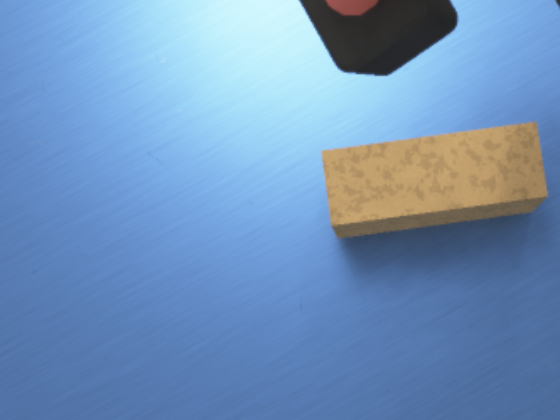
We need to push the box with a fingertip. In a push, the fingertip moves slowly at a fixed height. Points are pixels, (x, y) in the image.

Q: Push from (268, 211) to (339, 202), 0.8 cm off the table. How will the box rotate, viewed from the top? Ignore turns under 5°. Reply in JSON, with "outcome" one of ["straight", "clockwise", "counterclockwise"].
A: {"outcome": "straight"}

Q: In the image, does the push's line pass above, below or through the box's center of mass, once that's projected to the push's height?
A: Through it

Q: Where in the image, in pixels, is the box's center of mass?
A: (432, 183)
